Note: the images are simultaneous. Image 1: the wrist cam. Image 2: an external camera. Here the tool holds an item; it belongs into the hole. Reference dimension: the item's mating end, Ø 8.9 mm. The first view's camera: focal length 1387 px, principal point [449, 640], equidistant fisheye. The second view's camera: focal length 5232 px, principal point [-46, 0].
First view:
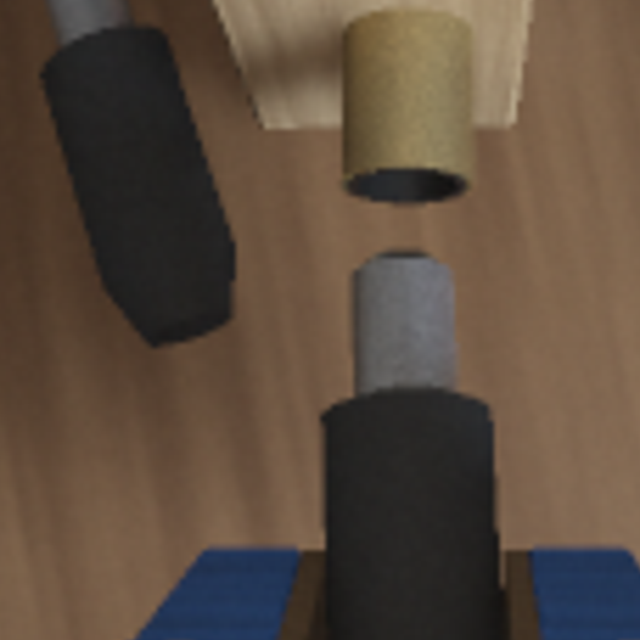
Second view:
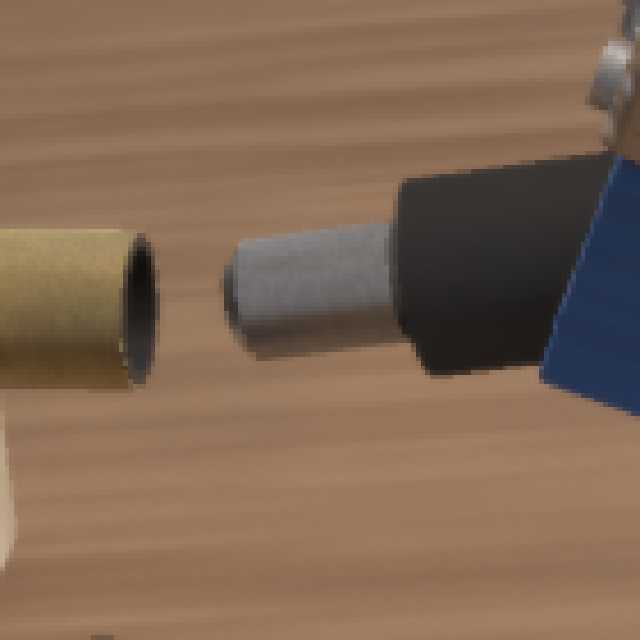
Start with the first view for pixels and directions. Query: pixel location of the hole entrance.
[407, 186]

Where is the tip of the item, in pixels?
[401, 262]

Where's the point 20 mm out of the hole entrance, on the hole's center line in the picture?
[406, 406]

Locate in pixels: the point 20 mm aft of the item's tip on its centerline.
[409, 484]

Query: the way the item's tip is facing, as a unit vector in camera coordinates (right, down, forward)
[-0.04, -0.99, 0.11]

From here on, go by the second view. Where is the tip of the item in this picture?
[235, 303]

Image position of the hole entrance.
[140, 310]

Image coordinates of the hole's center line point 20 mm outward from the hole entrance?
[407, 315]

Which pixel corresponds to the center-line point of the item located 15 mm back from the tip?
[434, 276]

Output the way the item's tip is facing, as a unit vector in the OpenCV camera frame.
[-0.94, 0.15, 0.30]

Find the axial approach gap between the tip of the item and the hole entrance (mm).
7.4 mm

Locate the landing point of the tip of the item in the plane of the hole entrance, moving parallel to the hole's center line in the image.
[137, 301]

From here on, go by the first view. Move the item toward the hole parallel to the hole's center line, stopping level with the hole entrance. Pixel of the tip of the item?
[401, 183]

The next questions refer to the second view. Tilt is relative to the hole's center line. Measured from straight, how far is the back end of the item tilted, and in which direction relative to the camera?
2°, toward the camera

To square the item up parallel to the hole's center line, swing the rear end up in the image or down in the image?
down

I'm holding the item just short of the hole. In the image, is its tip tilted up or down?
Down

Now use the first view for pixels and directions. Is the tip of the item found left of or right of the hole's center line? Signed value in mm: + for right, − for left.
-0.5
